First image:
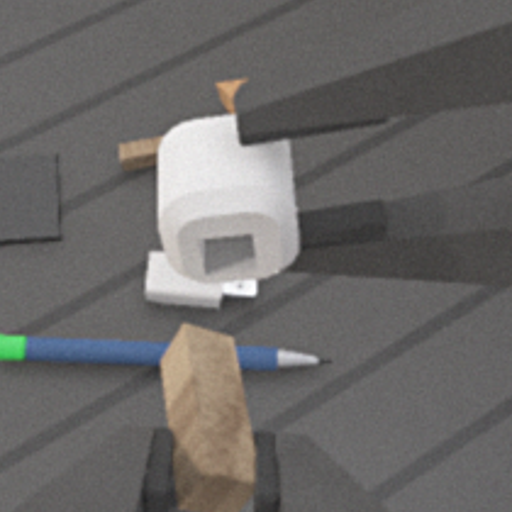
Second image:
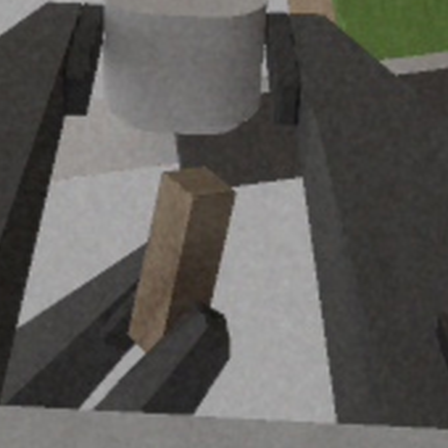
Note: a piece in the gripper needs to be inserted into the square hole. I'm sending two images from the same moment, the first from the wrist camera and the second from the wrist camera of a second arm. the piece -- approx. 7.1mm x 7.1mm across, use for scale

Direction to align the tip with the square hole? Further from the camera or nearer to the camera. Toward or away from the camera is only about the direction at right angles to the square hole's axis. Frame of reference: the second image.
Nearer
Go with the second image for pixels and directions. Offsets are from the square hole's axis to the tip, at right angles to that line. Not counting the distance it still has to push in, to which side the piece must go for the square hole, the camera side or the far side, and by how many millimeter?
To the camera side, 5.0 mm.
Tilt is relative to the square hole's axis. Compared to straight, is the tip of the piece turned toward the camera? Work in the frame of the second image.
No
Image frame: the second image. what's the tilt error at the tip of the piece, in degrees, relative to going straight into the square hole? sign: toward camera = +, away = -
-7°
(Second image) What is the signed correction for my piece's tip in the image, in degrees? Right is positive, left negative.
-9°
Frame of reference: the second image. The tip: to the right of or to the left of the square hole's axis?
Right
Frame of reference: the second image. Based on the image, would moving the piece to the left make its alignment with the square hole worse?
No
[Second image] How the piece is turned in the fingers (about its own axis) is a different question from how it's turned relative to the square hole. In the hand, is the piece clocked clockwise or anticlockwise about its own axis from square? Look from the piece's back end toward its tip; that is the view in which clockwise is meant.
Clockwise
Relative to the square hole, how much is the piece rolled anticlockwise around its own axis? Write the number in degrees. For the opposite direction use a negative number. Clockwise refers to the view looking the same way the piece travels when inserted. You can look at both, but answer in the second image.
-35
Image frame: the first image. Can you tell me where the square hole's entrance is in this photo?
(228, 255)
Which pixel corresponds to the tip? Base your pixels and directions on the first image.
(196, 348)
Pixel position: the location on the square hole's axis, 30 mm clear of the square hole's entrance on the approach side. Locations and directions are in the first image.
(237, 442)
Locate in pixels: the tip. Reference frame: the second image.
(199, 180)
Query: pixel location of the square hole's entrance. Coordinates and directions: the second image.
(189, 103)
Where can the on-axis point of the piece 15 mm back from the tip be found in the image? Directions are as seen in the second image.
(177, 281)
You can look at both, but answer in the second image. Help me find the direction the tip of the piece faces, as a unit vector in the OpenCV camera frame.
[0.19, -0.94, -0.27]
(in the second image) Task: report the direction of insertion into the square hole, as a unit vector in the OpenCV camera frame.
[0.03, -0.93, -0.38]
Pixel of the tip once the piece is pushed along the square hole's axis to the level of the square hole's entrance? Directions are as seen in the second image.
(204, 85)
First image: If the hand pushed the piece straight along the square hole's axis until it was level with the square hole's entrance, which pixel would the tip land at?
(194, 267)
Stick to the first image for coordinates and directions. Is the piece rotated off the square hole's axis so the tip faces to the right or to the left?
Left
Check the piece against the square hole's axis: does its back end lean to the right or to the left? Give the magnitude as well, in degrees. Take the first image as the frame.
5 degrees right
